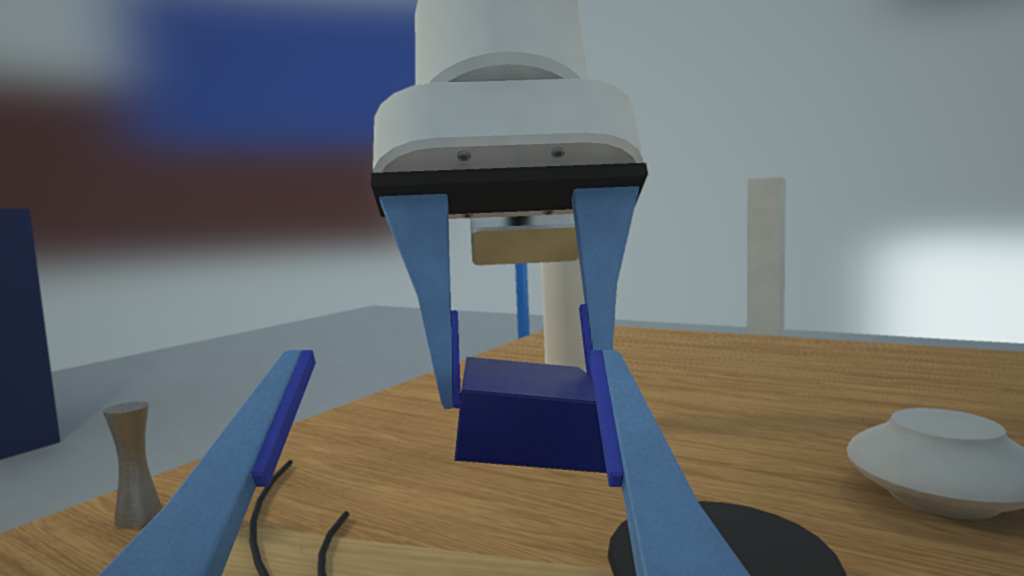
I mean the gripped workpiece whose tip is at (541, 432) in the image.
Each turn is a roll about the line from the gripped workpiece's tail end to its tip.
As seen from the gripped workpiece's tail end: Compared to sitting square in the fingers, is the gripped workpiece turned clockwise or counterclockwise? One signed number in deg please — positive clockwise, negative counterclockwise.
-8
